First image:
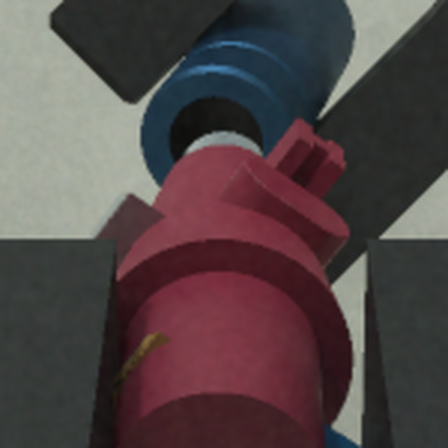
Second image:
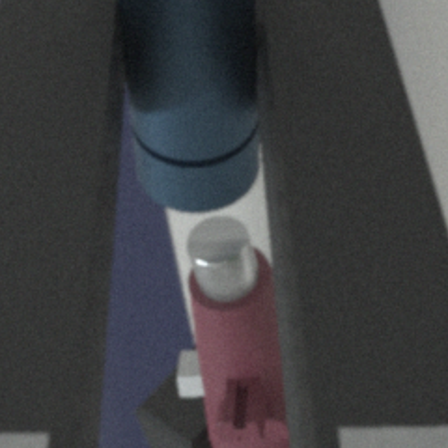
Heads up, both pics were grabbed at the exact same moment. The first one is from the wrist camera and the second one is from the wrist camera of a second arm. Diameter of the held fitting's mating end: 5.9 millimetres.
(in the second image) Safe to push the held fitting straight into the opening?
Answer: No. Tilt the held fitting's back end 10° left and 4° away from the camera, pivoting on its tip. Move the held fitting 0.0012 m left and 0.0018 m away from the camera. Then slide it straight in.
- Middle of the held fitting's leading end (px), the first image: (223, 172)
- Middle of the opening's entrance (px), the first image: (215, 143)
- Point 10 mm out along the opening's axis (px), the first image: (188, 183)
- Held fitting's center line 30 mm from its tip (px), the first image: (220, 365)
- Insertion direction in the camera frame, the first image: [0.14, -0.34, 0.93]
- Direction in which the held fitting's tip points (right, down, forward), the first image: [-0.03, -0.41, 0.91]
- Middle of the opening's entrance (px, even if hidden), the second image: (198, 166)
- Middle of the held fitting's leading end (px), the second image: (216, 239)
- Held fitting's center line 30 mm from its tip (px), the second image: (276, 418)
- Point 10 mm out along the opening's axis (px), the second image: (203, 234)
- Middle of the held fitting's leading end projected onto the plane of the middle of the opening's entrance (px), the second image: (213, 181)
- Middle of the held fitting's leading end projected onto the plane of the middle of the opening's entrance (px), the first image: (245, 138)

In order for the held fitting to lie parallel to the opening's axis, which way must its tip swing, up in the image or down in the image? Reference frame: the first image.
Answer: Down

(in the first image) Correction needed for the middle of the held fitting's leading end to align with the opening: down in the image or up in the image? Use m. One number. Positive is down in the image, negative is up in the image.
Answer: 0.0004
